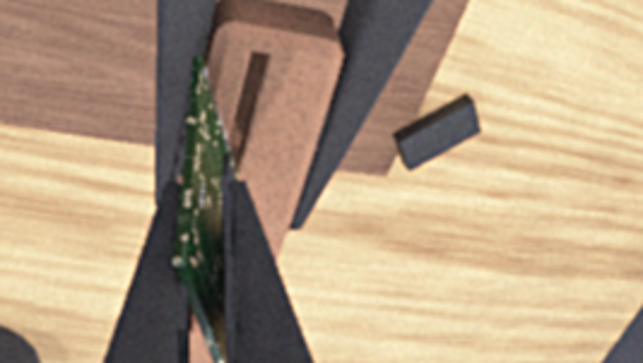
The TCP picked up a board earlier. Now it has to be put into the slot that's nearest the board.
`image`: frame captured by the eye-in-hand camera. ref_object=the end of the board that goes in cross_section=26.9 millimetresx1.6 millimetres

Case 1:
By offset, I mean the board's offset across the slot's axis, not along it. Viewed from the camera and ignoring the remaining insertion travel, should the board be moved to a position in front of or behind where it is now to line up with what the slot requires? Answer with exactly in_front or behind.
behind
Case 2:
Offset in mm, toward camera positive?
1 mm
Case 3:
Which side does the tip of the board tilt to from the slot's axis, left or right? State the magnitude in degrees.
right, 1°
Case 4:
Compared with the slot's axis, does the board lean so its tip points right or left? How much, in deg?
right, 1°
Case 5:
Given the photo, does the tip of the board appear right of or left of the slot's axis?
left
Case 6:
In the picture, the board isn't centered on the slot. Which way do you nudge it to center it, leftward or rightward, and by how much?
Rightward, 5 mm
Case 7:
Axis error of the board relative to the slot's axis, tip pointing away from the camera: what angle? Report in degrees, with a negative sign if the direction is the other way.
0
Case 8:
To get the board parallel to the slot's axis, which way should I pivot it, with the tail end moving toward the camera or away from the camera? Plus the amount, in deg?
0°
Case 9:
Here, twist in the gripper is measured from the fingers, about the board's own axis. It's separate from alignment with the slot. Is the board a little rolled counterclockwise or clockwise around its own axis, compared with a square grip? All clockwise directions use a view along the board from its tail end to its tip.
counterclockwise
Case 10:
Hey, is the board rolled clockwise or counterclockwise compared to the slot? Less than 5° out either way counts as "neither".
counterclockwise
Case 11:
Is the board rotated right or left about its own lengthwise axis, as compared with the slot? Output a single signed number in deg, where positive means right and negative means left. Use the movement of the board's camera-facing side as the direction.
-27
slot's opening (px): (243, 119)
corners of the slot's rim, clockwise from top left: (251, 52), (269, 55), (235, 180), (218, 177)
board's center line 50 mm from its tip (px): (209, 294)
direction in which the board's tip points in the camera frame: [0.01, -0.42, 0.91]
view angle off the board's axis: 32°
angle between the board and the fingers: 2°
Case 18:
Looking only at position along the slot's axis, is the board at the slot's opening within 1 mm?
yes
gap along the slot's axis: 0 mm
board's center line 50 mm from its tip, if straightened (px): (217, 292)
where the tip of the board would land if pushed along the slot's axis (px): (216, 115)
